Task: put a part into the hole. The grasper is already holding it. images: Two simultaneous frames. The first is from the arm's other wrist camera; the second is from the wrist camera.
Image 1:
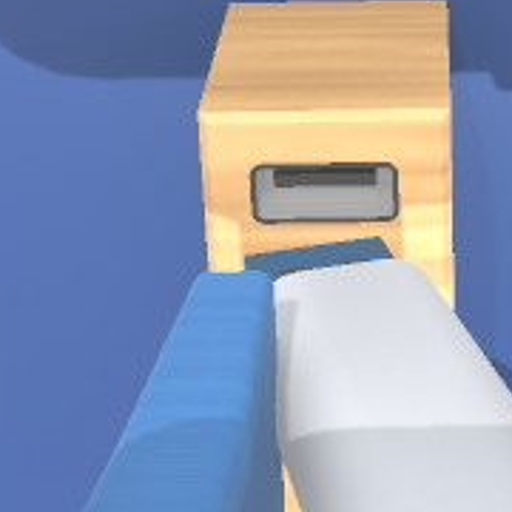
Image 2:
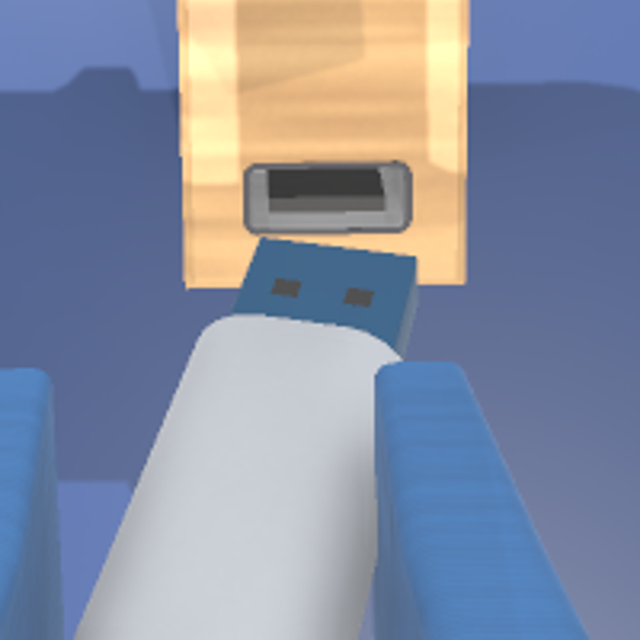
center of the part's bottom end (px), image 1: (314, 269)
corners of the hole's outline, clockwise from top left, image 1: (255, 169), (392, 166), (393, 216), (257, 218)
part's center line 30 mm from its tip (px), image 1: (399, 434)
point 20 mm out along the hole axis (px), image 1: (309, 324)

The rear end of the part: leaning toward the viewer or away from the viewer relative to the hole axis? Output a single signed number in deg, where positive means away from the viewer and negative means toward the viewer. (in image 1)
-14.4

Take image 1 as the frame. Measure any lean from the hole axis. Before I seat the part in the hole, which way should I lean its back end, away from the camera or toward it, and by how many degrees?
Away from the camera, by 14.4 degrees.
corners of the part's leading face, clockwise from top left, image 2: (260, 234), (418, 254), (418, 303), (262, 283)

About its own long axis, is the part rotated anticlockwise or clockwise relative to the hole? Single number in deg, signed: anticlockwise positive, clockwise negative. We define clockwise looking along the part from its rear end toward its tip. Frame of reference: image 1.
0.0
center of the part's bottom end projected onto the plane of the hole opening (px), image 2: (328, 200)
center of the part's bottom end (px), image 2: (338, 269)
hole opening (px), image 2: (327, 198)
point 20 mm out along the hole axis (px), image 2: (344, 313)
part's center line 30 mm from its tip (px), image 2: (238, 579)
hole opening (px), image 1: (324, 193)

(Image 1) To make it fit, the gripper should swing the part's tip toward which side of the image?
Right
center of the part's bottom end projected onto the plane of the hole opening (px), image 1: (323, 191)

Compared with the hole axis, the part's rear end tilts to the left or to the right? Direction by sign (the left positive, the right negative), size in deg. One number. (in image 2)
16.7
